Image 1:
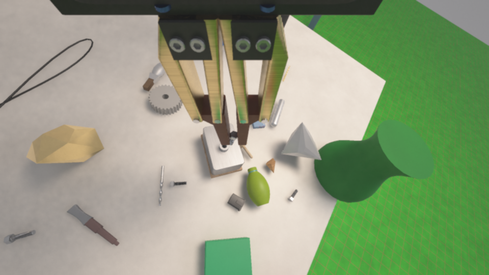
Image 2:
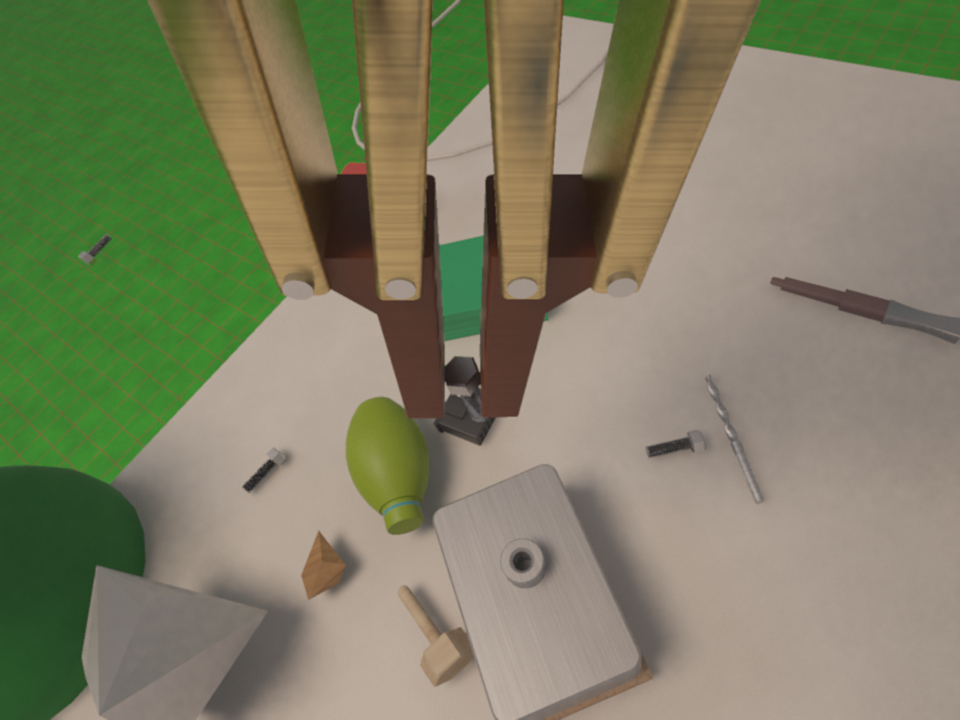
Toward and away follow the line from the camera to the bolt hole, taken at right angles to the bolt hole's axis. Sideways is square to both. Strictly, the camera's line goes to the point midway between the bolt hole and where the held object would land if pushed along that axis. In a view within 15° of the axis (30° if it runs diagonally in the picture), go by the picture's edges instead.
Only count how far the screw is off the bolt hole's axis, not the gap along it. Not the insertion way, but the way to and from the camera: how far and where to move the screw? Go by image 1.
21.2 mm farther from the camera
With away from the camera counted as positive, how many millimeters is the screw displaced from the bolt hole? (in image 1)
-21.2 mm
